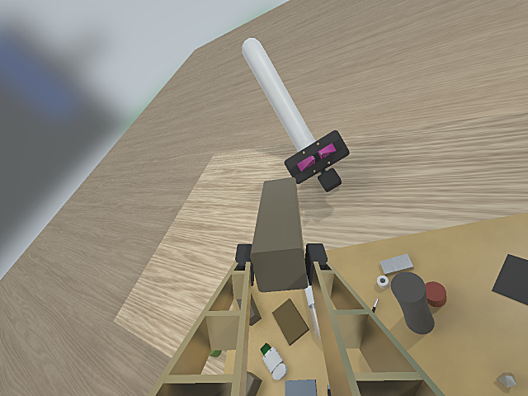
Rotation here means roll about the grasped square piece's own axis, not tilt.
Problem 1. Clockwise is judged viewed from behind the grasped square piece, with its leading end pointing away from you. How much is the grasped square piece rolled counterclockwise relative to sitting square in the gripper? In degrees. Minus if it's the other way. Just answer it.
10

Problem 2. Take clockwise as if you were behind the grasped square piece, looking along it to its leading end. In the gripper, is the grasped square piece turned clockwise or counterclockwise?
Counterclockwise

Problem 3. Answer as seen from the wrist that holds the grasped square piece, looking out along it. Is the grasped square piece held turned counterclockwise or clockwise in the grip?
Counterclockwise

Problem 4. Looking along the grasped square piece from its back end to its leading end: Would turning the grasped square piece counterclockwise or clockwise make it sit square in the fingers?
Clockwise
